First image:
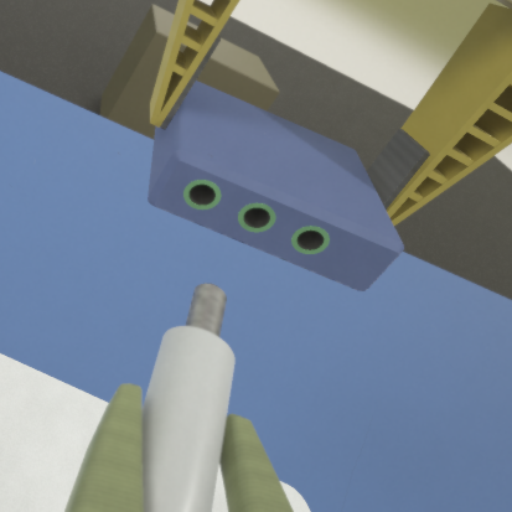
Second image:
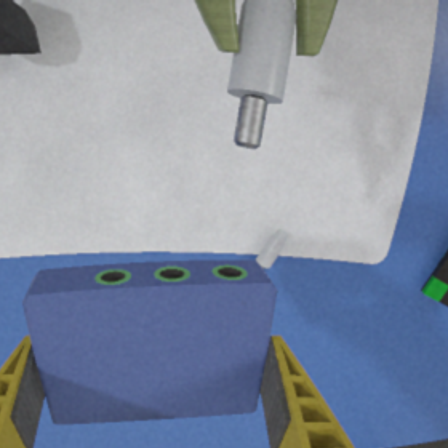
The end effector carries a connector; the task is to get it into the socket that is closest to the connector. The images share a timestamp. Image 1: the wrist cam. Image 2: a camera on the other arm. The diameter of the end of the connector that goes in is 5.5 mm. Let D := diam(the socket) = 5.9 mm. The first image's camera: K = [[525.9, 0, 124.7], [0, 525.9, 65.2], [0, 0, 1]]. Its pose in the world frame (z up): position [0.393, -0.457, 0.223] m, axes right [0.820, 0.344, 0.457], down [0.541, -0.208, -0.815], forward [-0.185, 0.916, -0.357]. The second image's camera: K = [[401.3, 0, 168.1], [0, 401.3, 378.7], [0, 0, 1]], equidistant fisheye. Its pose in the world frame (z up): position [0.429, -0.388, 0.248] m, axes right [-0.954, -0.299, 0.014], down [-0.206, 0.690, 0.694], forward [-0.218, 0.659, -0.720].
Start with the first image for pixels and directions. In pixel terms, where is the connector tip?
x=211, y=291
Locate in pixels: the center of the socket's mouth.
x=202, y=194
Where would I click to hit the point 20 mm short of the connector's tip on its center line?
x=184, y=411
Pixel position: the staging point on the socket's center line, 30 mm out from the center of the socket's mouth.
x=205, y=307
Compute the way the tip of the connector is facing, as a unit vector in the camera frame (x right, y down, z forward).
[0.32, -0.47, 0.82]
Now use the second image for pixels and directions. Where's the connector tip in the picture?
x=246, y=147
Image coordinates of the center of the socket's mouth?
x=229, y=272
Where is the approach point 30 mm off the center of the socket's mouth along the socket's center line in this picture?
x=238, y=143
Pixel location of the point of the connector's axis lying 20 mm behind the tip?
x=261, y=56
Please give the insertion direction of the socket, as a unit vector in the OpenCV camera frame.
[0.00, 0.77, 0.64]
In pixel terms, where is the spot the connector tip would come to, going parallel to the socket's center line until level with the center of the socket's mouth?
x=236, y=278
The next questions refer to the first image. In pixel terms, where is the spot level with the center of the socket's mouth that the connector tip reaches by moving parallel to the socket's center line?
x=206, y=182
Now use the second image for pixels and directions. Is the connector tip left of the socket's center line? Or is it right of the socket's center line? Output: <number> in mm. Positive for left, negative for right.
-1.6
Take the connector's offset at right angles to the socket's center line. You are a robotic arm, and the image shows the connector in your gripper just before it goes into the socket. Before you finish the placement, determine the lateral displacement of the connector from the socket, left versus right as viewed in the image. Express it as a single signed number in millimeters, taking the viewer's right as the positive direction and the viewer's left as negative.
+1.6 mm
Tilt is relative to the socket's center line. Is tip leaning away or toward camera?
toward
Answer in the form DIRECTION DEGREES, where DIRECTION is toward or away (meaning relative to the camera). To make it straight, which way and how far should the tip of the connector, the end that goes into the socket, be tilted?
away 11.3
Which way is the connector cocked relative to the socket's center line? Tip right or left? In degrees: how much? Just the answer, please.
6.7 degrees left
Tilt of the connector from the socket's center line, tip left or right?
Left
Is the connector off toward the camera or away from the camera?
toward the camera
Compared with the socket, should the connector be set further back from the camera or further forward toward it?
Further back
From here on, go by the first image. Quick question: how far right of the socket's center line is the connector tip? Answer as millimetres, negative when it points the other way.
1.0
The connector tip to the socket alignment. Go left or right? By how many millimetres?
1.0 mm left
